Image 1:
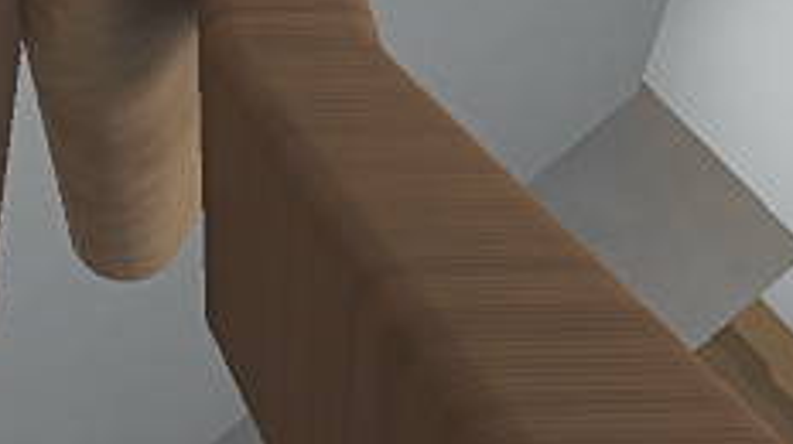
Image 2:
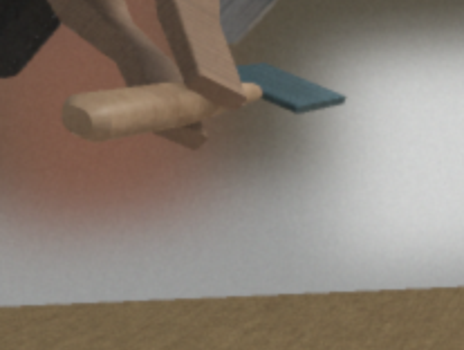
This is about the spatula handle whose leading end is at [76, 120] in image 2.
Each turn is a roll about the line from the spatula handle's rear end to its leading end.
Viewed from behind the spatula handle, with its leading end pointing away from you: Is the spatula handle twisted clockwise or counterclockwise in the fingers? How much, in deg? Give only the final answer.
28.7° clockwise
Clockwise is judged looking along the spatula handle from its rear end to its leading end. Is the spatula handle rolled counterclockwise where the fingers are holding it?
No
